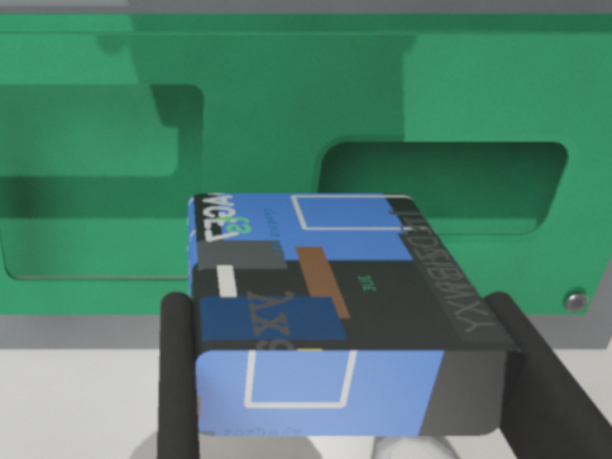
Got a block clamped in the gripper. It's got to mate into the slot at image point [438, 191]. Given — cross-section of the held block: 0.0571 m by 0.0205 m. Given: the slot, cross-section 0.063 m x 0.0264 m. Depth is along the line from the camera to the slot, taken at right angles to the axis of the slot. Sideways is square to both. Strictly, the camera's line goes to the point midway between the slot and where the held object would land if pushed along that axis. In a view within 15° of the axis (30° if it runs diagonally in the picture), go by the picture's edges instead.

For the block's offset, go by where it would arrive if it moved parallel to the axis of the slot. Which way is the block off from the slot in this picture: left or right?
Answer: left
